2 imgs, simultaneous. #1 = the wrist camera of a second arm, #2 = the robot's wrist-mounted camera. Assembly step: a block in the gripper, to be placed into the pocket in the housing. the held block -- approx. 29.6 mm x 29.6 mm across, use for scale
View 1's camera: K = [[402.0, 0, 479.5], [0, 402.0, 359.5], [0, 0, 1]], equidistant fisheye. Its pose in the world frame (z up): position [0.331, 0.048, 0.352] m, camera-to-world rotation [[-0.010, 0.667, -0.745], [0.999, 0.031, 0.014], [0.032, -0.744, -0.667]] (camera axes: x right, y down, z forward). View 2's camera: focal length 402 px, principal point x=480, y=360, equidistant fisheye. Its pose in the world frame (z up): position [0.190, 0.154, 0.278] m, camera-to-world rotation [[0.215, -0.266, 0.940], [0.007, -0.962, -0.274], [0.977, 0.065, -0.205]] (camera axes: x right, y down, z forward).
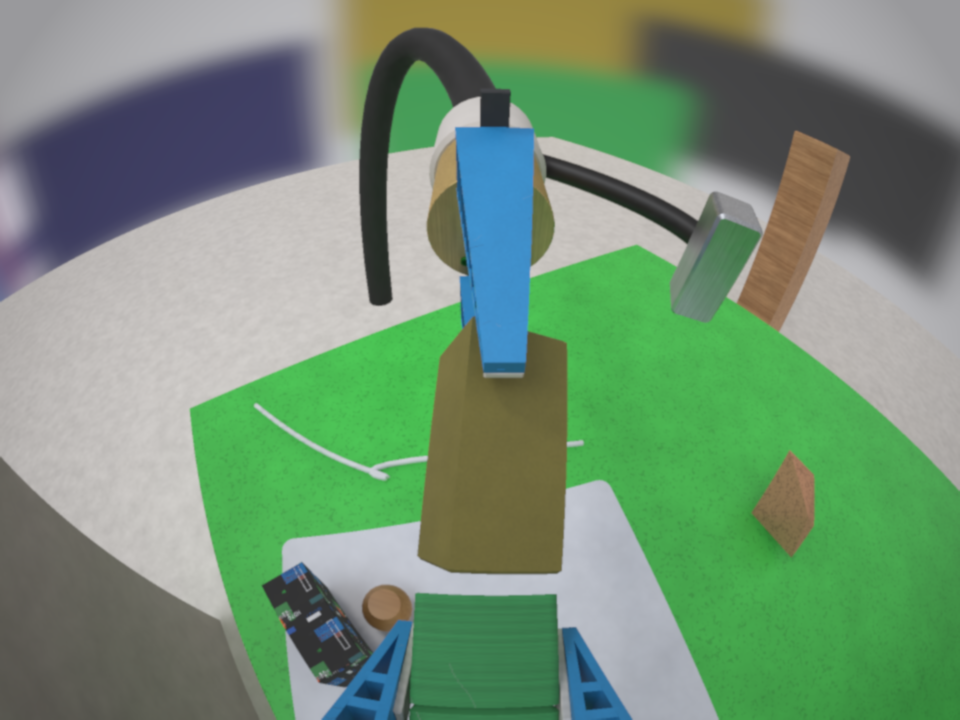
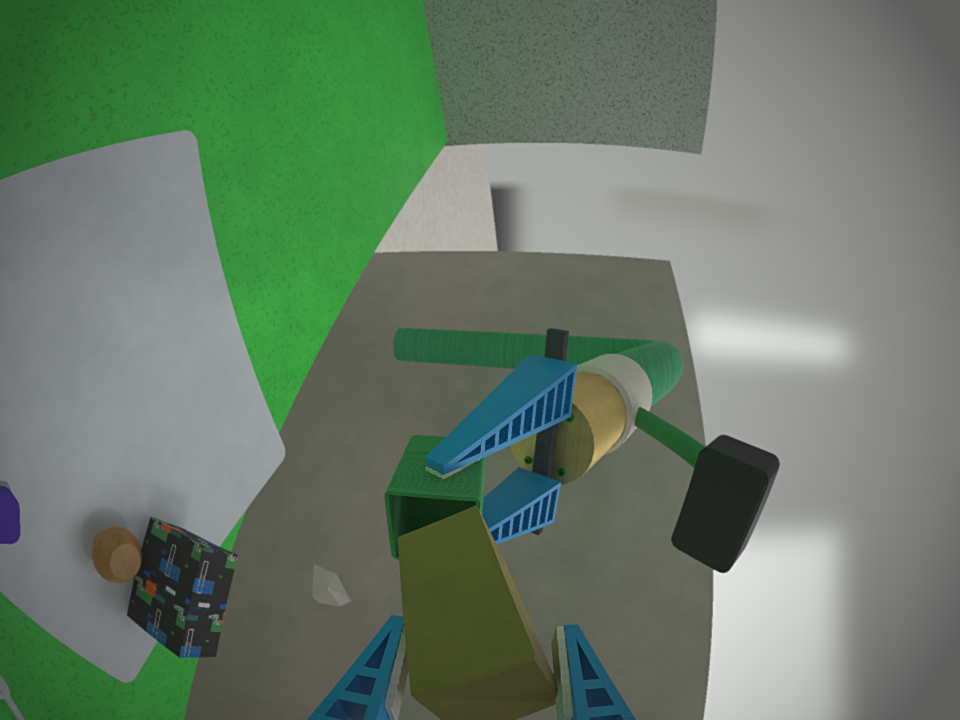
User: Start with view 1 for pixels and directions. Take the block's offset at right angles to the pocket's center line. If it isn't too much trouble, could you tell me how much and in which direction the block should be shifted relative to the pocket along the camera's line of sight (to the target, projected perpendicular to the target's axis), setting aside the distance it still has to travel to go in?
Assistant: 9 mm away from the camera
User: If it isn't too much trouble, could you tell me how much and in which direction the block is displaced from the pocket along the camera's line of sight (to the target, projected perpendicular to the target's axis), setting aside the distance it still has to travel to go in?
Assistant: 9 mm toward the camera
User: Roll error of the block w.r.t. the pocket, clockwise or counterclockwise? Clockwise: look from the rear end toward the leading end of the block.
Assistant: Counterclockwise
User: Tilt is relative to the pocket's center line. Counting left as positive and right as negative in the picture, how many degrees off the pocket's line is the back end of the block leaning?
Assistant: -4°
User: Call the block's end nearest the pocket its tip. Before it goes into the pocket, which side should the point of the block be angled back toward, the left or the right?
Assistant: It should be angled back toward the right.
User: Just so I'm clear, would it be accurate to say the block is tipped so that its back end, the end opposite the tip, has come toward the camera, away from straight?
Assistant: Yes
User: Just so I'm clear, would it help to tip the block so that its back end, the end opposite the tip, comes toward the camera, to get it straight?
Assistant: No
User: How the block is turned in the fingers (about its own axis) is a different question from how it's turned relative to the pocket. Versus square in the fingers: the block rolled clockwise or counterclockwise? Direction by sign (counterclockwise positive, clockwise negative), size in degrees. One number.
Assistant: 23
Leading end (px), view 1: x=484, y=568
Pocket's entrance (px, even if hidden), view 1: x=485, y=600
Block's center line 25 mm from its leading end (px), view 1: x=491, y=478
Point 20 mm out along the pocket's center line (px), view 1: x=485, y=535
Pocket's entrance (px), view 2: x=432, y=531
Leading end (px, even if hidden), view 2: x=453, y=549
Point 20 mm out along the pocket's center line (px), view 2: x=423, y=568
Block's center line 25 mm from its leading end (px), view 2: x=465, y=597
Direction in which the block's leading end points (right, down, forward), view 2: [-0.20, -0.22, 0.96]
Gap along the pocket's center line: 8 mm
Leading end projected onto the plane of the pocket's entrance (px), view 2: x=455, y=534
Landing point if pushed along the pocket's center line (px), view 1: x=483, y=598
